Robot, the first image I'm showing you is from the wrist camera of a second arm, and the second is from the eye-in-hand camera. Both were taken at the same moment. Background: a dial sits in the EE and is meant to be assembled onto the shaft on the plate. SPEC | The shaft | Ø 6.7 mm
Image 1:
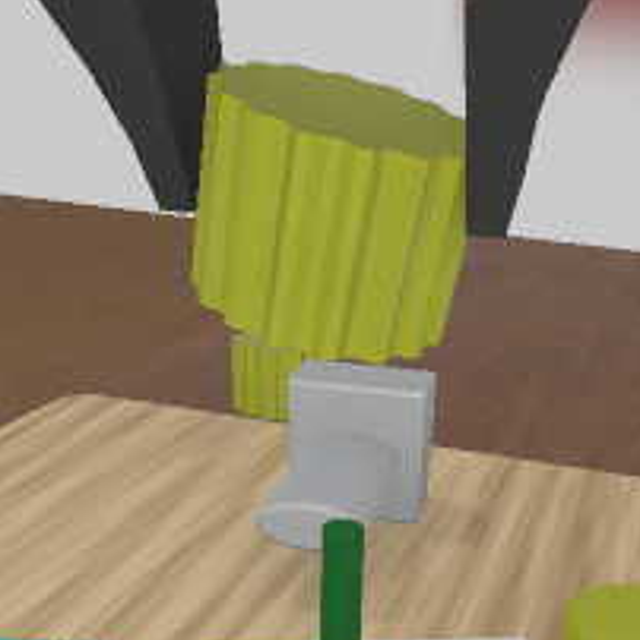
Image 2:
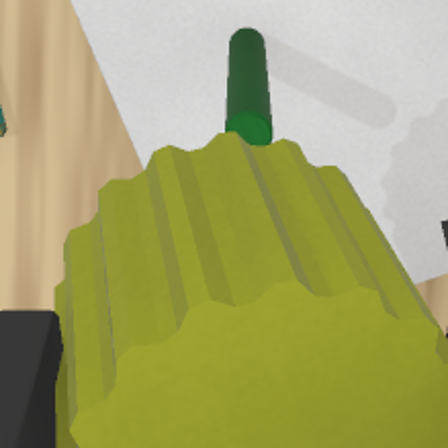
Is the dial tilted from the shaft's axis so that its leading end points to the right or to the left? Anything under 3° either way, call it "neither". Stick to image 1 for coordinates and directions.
Left
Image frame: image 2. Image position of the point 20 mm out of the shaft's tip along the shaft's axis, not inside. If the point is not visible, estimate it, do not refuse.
(250, 199)
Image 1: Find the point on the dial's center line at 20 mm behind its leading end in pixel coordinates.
(348, 141)
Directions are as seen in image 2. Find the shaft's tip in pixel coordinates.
(249, 135)
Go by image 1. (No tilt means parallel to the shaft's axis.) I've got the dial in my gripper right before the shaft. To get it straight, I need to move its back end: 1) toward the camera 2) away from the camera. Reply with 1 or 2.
2
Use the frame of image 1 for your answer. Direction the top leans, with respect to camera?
Toward the camera.
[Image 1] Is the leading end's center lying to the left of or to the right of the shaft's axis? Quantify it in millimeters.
Left, 3.8 mm
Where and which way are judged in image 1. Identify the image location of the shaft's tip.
(343, 525)
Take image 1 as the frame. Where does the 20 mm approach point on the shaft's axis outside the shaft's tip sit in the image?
(346, 397)
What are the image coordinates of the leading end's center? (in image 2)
(221, 280)
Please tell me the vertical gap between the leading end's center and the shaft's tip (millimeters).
33.1 mm
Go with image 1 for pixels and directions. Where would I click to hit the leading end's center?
(320, 303)
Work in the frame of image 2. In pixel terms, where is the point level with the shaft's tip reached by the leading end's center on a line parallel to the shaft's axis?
(226, 154)
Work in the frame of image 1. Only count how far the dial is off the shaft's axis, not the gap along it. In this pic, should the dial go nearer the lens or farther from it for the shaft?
Farther
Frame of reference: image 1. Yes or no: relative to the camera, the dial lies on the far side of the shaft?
No
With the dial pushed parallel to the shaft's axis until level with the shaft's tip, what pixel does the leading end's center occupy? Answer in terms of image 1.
(318, 530)
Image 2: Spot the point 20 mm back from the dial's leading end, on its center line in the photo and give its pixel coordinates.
(264, 429)
